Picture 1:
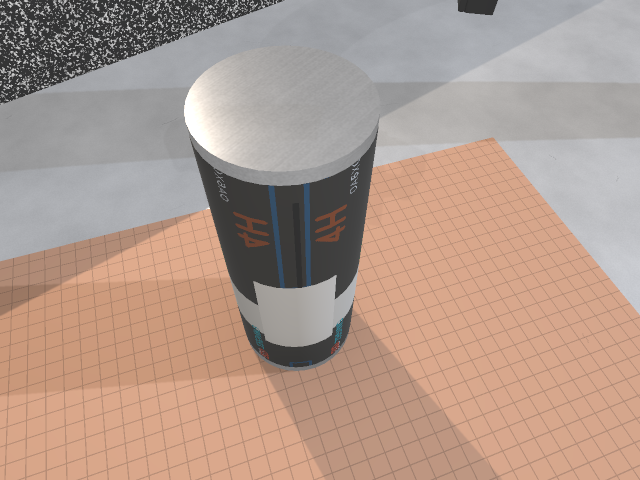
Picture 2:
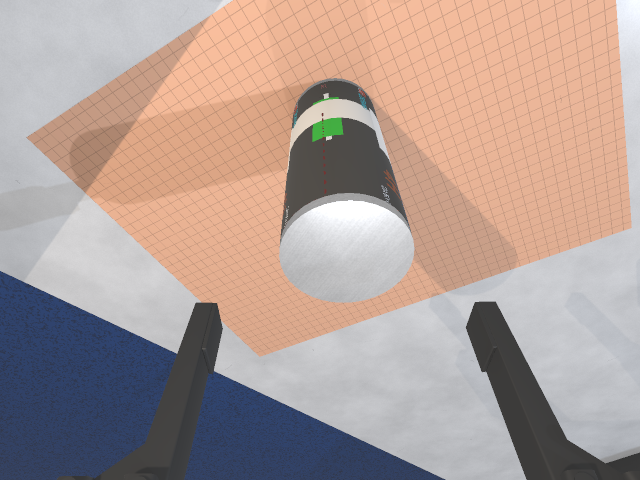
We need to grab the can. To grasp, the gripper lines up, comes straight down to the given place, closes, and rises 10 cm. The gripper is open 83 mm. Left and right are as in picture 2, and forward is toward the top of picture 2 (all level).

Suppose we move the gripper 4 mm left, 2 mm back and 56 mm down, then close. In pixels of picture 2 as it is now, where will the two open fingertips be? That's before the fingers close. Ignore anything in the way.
(235, 221) and (423, 221)

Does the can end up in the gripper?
Yes

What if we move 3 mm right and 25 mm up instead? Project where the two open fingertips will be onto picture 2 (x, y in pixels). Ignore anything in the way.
(216, 383) and (506, 381)

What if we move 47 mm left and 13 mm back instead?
(90, 341) and (327, 340)
